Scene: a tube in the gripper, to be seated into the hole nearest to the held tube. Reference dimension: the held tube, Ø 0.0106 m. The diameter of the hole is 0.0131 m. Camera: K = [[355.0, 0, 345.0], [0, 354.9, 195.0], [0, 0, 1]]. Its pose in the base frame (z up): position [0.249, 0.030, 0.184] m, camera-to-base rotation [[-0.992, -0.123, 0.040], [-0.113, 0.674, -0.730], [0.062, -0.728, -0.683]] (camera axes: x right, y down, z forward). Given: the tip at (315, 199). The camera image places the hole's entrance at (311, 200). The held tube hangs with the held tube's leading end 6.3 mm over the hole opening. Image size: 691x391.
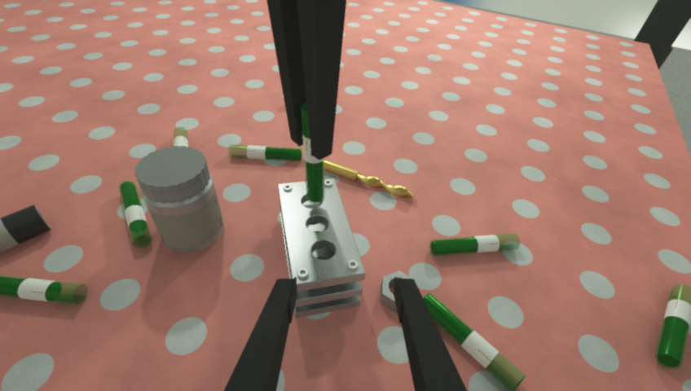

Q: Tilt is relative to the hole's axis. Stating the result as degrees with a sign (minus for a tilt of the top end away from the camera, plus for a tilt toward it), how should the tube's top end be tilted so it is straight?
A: +3°
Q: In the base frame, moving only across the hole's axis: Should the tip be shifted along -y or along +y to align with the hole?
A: -y
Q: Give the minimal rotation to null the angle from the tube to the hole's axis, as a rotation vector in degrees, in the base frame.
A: [-2, -2, 0]
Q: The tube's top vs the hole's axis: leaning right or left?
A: left
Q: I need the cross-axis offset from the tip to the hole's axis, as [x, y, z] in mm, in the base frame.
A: [3.3, -4.7, 0.0]
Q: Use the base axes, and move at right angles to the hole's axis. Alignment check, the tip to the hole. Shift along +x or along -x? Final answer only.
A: +x
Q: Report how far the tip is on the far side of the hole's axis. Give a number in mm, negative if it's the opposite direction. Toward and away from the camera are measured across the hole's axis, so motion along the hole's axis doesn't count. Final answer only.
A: -5.2
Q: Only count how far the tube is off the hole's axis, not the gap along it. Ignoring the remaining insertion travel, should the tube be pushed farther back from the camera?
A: Yes.
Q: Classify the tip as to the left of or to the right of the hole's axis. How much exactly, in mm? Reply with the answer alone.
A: 2.4 mm right
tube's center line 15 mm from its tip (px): (315, 178)
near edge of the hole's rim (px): (311, 208)
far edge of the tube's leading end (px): (315, 193)
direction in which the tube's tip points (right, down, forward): [-0.03, 0.76, 0.65]
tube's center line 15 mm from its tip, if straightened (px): (315, 179)
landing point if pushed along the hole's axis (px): (315, 206)
